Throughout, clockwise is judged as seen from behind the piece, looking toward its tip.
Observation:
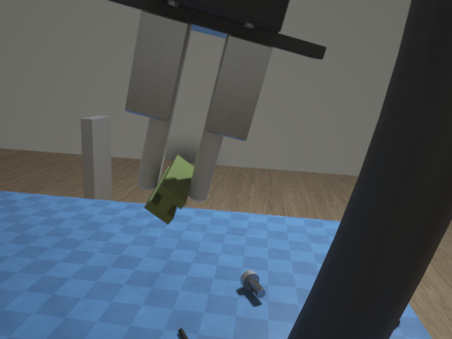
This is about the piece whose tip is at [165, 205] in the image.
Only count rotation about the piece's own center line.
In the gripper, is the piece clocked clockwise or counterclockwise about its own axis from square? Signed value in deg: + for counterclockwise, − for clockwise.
24
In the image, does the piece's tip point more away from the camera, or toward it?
Toward
